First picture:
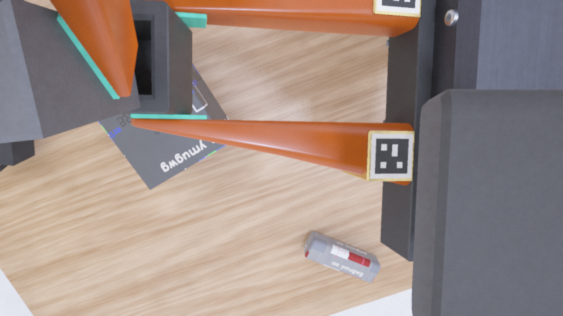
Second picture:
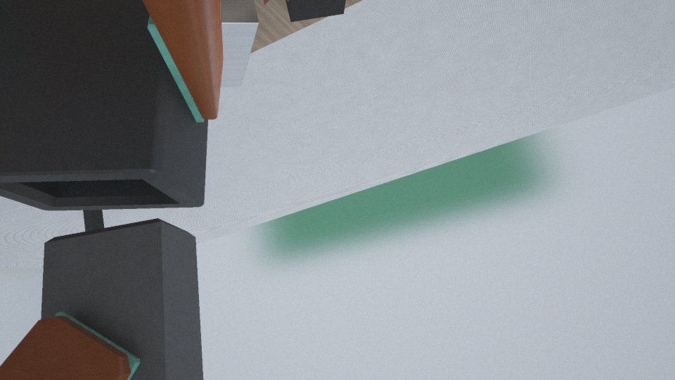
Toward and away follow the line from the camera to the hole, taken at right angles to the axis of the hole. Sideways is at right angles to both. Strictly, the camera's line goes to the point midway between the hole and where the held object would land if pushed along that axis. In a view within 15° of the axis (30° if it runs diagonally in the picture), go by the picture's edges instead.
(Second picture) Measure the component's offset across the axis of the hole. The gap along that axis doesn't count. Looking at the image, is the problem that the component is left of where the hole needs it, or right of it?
It's right of it.

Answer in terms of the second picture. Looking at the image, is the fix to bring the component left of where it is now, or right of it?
The fix is to bring it left.

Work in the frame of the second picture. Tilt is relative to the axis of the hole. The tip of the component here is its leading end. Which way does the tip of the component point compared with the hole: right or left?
Left

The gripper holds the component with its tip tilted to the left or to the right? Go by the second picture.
The tip is tilted to the left.

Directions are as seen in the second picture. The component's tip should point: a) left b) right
b

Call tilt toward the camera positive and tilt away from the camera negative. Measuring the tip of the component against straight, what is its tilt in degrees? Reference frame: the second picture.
-6°
